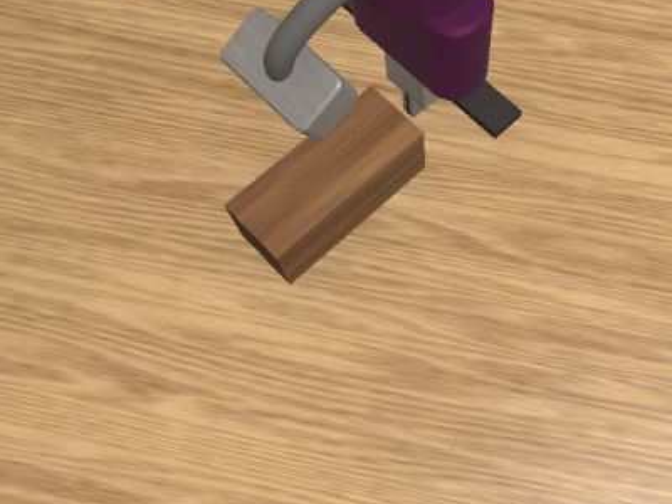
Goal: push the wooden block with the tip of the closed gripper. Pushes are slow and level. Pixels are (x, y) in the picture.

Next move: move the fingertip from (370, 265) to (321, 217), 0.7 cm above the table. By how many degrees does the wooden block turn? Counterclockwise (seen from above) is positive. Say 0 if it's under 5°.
-8
